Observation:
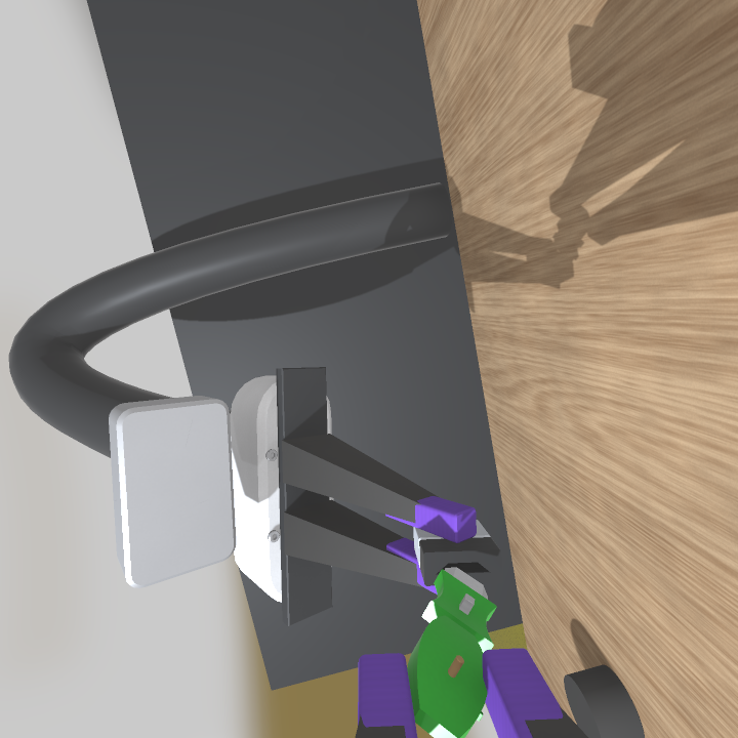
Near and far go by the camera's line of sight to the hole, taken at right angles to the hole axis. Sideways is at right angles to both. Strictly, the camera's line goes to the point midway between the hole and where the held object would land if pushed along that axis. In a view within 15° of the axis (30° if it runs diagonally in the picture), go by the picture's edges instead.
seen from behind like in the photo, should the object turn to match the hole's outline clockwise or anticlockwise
anticlockwise
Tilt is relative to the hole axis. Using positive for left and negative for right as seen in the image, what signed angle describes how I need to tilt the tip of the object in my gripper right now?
18°
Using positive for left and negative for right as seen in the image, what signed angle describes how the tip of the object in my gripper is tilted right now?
-18°
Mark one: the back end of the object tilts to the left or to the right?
left
